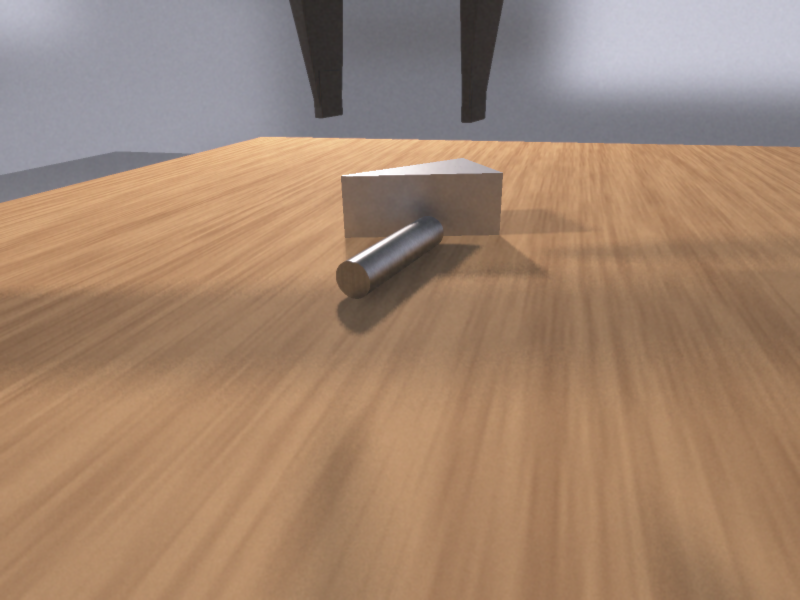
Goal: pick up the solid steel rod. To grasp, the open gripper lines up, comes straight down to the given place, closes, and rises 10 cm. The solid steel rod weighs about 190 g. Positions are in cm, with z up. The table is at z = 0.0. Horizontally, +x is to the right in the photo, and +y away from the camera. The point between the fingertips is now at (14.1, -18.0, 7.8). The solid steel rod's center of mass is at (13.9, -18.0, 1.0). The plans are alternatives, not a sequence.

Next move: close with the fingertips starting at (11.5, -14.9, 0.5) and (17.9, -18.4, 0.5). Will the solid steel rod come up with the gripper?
Yes.

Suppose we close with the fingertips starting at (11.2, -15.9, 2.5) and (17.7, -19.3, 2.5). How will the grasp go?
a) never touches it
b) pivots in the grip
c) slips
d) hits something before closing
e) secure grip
a

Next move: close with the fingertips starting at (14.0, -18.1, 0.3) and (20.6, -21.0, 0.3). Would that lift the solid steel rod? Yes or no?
No

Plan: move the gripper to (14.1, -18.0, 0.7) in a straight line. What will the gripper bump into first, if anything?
Nothing

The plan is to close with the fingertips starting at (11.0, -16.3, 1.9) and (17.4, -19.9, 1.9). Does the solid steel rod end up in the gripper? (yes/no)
no

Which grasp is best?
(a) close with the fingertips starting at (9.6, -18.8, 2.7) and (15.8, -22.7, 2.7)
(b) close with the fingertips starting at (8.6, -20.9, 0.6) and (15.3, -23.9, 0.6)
(b)

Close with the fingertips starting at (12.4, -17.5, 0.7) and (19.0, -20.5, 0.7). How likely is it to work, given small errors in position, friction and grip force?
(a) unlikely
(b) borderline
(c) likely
c

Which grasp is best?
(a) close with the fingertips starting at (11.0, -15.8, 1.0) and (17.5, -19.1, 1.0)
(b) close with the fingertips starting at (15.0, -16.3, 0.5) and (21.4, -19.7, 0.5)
(a)

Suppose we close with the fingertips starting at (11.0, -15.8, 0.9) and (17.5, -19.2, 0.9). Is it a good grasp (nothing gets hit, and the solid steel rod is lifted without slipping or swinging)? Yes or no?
Yes

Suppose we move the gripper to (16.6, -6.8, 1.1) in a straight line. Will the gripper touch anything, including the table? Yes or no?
Yes

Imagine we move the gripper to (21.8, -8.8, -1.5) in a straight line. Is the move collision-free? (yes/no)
no
